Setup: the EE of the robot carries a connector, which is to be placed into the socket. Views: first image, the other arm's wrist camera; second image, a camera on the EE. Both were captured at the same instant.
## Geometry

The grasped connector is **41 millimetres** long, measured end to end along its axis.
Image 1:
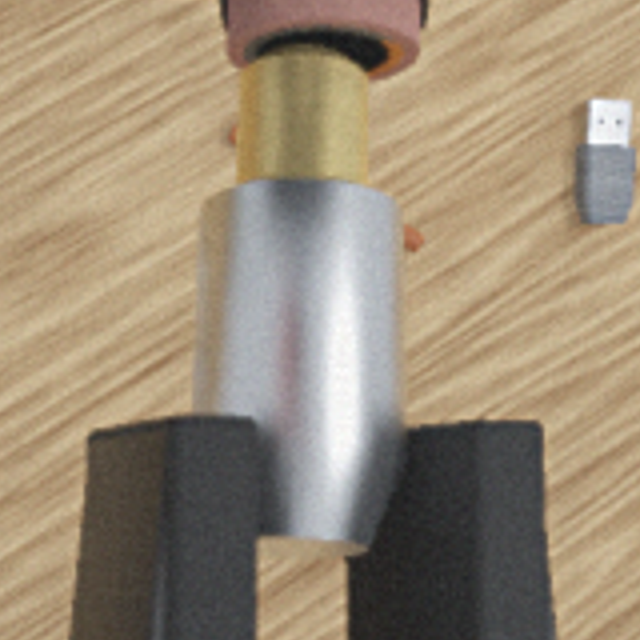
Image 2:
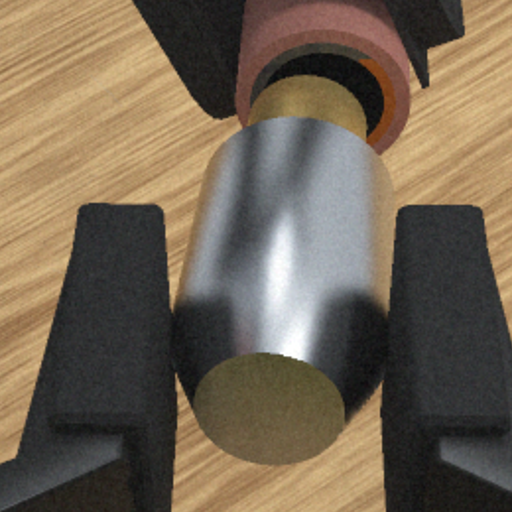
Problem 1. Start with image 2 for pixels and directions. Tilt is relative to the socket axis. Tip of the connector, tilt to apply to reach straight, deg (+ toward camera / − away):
5°
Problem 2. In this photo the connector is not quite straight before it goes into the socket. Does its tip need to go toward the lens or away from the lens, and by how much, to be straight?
Toward the lens, 5°
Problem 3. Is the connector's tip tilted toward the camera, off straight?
No.
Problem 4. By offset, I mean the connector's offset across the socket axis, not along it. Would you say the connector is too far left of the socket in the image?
Yes
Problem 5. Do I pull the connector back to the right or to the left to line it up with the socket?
right
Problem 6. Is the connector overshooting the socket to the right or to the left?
left
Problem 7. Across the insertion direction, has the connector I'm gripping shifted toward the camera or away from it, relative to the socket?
It has shifted away from the camera.
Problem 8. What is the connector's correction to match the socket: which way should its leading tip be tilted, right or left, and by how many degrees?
Left, 3 degrees
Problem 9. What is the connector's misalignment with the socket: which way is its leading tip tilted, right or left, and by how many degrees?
Right, 3 degrees
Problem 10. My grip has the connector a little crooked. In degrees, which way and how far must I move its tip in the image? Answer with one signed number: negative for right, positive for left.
3°
